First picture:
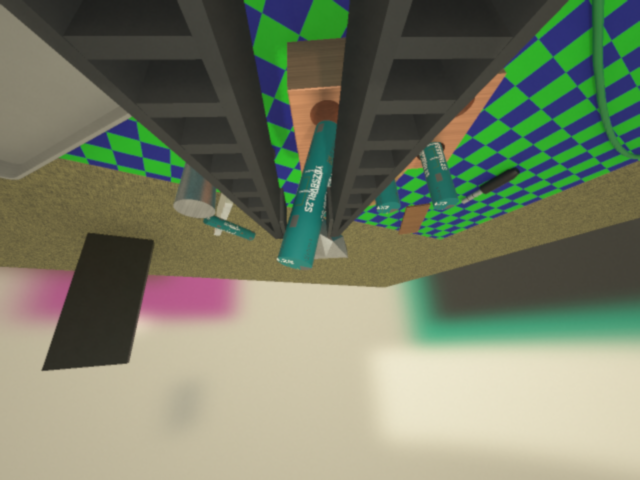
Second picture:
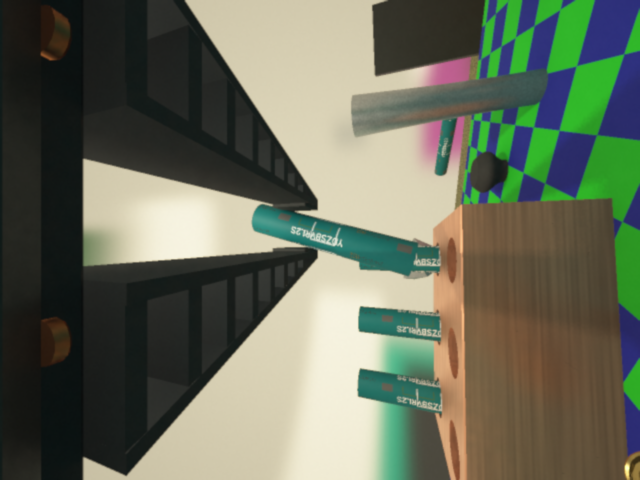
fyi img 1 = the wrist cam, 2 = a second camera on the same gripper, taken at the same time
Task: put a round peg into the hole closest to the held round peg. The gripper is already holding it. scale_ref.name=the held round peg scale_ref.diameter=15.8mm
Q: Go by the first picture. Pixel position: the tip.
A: (328, 132)

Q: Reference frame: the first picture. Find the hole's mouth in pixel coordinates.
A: (326, 114)

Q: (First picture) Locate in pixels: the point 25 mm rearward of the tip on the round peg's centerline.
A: (319, 166)

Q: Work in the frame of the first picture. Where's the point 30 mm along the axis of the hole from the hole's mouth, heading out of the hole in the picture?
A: (330, 154)

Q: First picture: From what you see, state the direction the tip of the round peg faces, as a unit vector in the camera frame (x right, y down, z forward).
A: [0.20, -0.90, 0.39]

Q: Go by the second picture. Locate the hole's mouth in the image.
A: (451, 260)

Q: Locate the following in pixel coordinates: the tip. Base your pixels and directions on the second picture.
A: (413, 259)

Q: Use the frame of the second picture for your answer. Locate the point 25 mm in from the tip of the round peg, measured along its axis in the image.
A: (358, 244)

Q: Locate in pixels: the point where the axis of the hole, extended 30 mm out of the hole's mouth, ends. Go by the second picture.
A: (380, 258)

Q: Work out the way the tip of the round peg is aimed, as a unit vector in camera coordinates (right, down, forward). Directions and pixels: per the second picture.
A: [0.92, 0.26, -0.28]

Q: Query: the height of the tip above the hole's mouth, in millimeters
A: 15.5 mm

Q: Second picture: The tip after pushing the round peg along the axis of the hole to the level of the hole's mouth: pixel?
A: (452, 260)

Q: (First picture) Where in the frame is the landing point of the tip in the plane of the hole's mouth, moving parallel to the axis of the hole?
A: (326, 112)

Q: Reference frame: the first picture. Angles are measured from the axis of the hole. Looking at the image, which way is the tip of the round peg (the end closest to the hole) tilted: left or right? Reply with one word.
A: right

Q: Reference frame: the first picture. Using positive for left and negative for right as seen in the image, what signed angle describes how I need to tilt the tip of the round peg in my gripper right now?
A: 15°

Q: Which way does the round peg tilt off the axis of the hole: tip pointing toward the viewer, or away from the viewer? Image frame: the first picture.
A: Away

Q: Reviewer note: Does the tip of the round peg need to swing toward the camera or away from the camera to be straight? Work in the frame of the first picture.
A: The tip needs to swing 3° toward the camera.

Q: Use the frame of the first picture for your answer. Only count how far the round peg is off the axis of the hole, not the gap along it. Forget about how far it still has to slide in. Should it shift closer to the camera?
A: No

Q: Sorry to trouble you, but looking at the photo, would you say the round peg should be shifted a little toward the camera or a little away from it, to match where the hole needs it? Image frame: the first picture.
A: away
